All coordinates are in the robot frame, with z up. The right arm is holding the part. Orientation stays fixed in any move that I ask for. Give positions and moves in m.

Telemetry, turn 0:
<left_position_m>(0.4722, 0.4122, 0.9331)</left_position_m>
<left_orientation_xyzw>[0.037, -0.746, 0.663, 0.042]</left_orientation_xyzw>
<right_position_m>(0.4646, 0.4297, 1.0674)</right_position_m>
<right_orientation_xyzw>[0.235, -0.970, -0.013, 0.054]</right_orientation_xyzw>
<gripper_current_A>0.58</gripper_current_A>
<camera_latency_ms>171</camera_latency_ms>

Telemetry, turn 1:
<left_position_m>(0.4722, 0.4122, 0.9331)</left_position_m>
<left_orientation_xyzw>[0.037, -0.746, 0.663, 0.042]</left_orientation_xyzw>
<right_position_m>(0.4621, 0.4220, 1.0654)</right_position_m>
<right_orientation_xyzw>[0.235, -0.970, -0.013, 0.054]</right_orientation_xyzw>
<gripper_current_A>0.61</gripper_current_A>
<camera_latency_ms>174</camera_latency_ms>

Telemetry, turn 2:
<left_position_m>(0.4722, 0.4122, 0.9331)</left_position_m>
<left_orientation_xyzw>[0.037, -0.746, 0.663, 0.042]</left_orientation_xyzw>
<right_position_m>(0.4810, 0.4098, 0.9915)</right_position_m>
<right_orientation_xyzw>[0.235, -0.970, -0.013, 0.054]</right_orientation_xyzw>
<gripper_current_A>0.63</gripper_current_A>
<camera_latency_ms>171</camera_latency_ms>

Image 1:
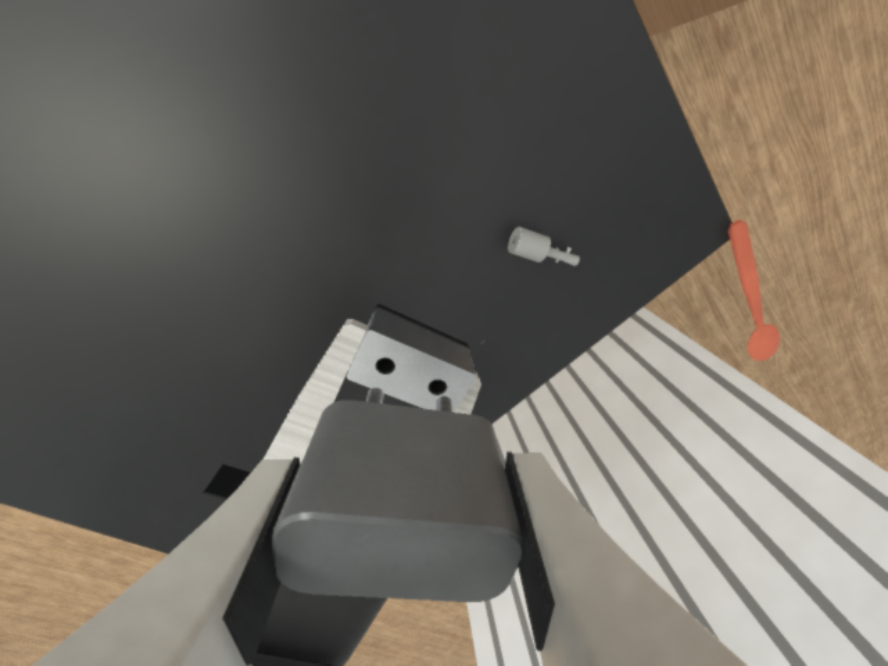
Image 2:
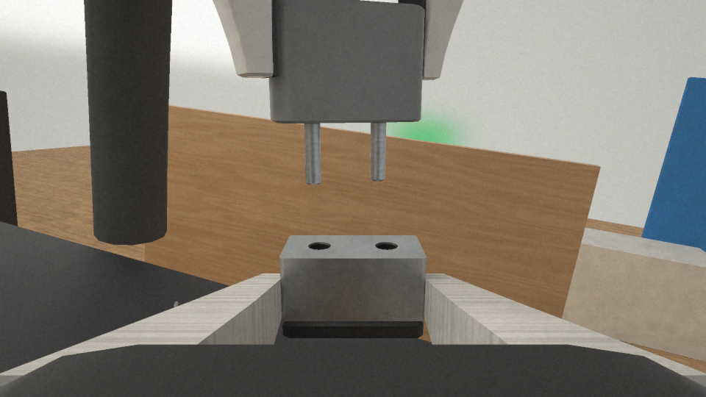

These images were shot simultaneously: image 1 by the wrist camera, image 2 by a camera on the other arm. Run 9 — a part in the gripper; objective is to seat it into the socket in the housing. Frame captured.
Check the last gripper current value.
0.63 A
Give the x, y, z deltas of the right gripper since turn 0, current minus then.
(0.0164, -0.0199, -0.0759)
